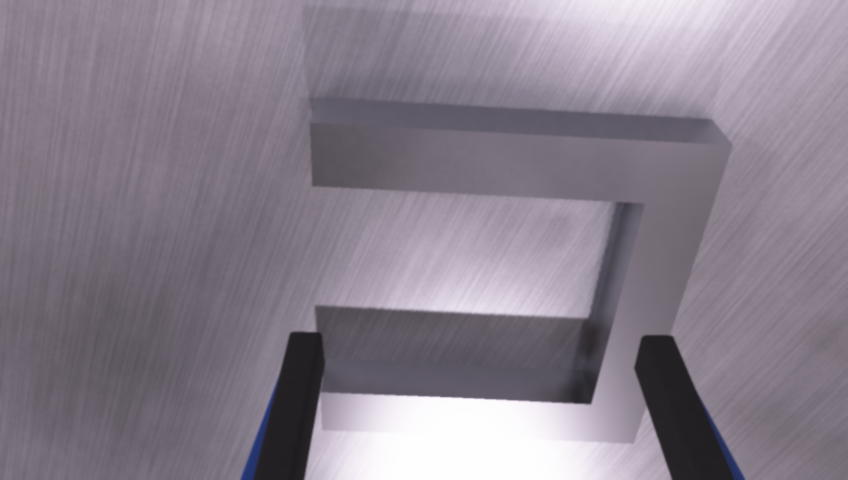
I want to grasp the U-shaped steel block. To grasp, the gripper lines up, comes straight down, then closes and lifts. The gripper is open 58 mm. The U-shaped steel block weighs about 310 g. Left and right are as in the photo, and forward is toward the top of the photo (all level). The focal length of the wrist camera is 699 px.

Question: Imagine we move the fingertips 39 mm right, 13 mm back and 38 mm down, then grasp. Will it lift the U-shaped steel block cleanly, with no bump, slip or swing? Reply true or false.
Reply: true
